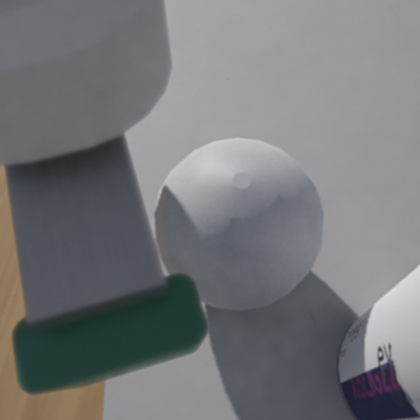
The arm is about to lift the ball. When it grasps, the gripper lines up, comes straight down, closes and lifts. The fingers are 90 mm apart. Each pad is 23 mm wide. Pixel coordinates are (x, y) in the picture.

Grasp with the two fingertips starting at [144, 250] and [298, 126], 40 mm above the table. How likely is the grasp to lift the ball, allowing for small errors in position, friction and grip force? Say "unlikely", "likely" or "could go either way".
likely
